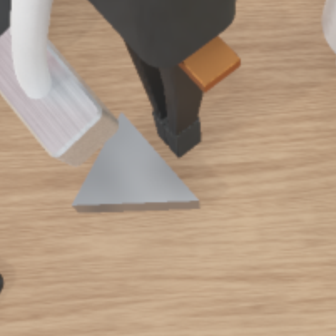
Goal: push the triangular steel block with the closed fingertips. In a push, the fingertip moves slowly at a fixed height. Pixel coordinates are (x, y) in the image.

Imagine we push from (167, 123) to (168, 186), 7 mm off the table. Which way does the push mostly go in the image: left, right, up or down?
down

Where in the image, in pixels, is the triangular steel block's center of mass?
(132, 176)

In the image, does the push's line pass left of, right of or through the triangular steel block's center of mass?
Right of it

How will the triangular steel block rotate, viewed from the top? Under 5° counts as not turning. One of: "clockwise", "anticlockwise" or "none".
clockwise
